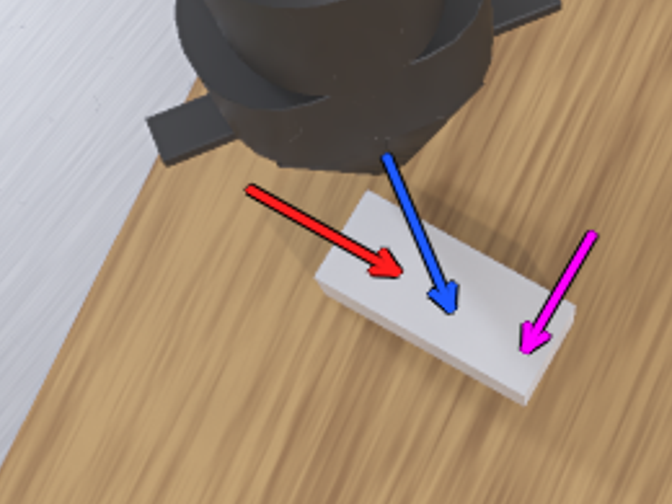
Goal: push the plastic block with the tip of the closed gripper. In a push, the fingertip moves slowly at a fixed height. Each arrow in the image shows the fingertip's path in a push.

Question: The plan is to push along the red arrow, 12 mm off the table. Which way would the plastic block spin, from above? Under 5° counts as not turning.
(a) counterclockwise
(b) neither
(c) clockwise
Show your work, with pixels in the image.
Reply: The push goes from [250, 189] to [396, 271].
In the image, it goes mostly right.
The center of mass is at [447, 300].
The push's line passes through the center of mass.
Pushing right, through the center of mass, slides it with almost no turn.
Answer: b
